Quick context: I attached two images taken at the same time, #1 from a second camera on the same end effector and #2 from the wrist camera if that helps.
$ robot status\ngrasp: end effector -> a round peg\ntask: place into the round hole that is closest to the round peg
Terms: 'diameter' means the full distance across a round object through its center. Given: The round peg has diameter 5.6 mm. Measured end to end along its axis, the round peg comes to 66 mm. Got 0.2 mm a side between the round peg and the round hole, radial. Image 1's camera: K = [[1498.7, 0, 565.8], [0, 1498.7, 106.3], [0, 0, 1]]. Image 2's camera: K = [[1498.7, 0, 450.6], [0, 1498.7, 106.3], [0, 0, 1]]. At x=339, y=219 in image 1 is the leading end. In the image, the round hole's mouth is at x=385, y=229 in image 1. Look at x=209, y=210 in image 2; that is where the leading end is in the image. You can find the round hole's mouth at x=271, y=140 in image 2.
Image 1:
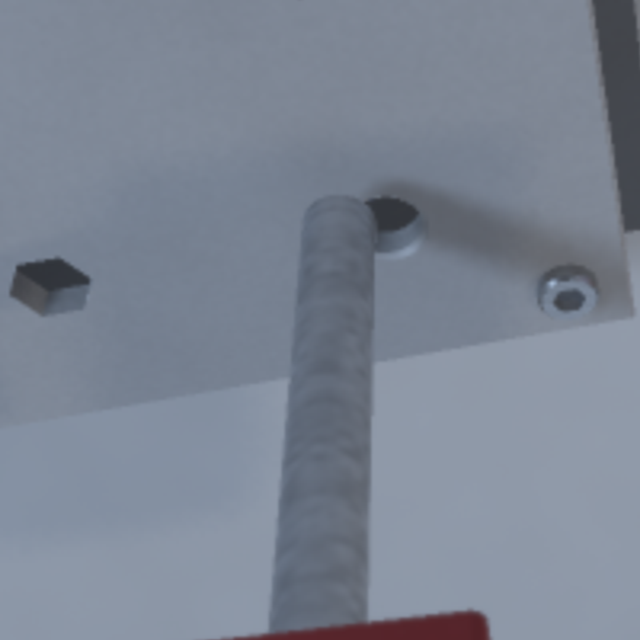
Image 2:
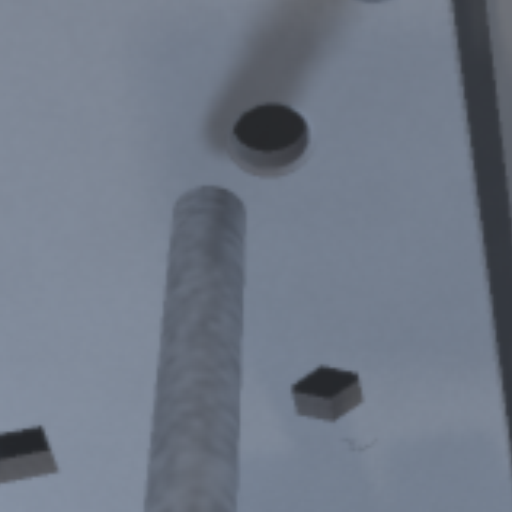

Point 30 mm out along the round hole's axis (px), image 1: x=395, y=536
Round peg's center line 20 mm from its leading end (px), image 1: x=329, y=406
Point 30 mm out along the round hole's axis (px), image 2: x=300, y=408
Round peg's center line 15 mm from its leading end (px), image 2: x=201, y=345
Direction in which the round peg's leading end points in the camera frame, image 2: [-0.09, -0.55, 0.83]
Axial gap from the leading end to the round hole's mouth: 4.1 mm
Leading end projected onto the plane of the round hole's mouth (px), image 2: x=208, y=180
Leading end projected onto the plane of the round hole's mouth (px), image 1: x=339, y=184

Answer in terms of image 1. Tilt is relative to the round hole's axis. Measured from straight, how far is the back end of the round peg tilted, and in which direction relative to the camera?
4°, toward the camera

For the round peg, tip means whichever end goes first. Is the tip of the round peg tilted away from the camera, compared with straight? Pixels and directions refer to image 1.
Yes

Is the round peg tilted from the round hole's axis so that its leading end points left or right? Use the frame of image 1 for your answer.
Right

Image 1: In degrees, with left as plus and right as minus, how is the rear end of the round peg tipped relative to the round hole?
+2°

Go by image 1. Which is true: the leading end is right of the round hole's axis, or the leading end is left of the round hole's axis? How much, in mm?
3.6 mm left

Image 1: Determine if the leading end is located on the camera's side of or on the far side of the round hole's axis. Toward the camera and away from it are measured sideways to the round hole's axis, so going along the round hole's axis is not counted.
Camera's side

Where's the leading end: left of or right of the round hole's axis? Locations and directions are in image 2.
Left
